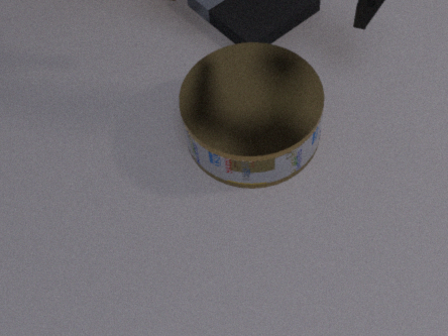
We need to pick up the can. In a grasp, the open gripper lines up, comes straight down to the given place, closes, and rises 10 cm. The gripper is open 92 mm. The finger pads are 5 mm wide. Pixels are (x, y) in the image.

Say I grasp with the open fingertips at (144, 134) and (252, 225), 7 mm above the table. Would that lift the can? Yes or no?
No
